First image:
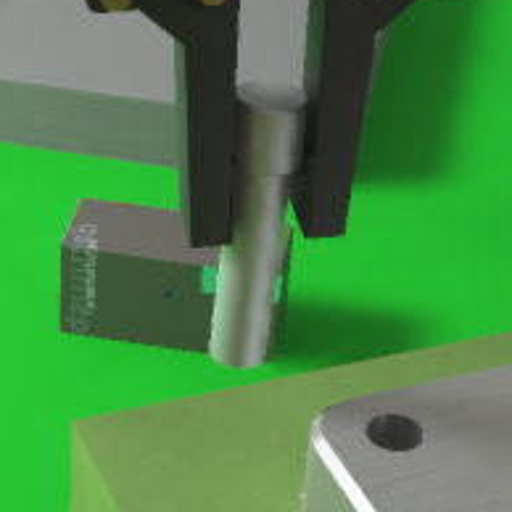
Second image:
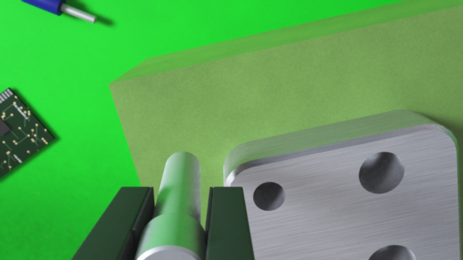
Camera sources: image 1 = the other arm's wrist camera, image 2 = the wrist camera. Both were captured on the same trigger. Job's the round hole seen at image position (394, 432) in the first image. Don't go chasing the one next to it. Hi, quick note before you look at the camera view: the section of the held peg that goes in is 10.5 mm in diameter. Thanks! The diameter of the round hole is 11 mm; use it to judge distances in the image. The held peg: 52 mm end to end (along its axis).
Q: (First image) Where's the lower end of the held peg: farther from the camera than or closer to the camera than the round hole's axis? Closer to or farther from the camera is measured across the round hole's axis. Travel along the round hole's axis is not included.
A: Farther
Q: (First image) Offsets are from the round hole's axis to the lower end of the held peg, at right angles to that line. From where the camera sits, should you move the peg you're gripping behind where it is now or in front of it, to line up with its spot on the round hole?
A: In front
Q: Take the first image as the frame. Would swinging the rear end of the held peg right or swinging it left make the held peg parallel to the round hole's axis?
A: Left
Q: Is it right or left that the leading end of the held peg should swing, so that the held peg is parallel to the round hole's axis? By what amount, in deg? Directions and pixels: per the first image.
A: 2 degrees right
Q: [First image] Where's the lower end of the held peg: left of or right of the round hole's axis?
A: Left
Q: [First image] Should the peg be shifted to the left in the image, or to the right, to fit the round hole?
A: It should be shifted to the right.
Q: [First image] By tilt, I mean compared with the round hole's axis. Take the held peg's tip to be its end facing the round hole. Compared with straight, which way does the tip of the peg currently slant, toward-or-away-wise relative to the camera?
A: Toward the camera
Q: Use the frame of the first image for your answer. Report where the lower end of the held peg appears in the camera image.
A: [237, 352]
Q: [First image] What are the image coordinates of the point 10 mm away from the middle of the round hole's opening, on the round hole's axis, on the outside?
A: [401, 389]
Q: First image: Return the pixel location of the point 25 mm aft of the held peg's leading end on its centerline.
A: [253, 234]
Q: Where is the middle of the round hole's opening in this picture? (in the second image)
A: [269, 196]
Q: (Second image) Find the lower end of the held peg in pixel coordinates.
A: [183, 167]
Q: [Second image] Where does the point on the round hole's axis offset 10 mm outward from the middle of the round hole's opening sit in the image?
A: [273, 211]
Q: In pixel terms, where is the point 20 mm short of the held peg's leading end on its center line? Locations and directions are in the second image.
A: [179, 197]
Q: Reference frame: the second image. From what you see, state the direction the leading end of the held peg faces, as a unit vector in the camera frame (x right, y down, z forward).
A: [-0.08, -0.27, 0.96]
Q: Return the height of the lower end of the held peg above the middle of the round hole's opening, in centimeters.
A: 0.94
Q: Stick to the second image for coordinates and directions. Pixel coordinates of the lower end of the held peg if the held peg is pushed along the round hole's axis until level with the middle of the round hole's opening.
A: [185, 156]
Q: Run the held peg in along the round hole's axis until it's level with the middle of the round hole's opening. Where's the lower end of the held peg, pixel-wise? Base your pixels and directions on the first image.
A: [233, 392]
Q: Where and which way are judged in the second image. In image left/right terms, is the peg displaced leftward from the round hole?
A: Yes
